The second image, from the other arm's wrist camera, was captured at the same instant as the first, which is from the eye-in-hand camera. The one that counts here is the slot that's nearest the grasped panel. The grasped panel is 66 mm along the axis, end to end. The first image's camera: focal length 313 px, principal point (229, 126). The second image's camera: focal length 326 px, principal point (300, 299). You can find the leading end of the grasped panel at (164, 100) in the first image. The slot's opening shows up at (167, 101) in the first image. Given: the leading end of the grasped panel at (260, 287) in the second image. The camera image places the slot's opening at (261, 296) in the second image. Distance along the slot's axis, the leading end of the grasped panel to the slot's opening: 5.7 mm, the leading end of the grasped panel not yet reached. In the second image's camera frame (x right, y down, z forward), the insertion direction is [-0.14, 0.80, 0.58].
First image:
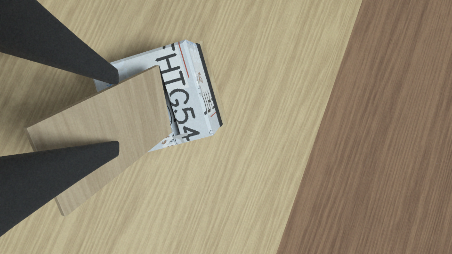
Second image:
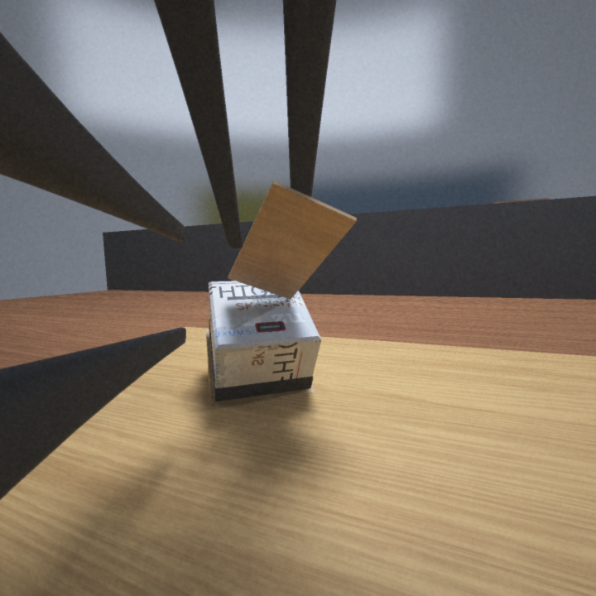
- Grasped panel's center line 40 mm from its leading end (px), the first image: (103, 138)
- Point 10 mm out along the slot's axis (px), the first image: (161, 103)
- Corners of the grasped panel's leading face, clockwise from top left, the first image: (155, 65), (158, 65), (172, 132), (168, 131)
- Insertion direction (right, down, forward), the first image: [0.10, -0.17, 0.98]
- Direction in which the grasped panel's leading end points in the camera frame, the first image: [0.43, -0.44, 0.78]
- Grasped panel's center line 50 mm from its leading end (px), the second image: (299, 228)
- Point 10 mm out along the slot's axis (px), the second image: (262, 281)
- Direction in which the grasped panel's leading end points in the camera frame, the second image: [-0.42, 0.48, 0.77]
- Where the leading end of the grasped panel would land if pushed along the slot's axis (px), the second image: (259, 296)
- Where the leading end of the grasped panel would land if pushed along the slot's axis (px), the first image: (167, 99)
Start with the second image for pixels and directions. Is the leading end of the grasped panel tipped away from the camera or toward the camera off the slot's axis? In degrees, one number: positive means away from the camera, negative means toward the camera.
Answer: 22
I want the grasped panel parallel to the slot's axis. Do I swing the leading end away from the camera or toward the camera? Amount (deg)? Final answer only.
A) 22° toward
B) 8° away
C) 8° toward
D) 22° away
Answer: A
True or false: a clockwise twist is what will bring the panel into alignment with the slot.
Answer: False
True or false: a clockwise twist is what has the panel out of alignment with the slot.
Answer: True
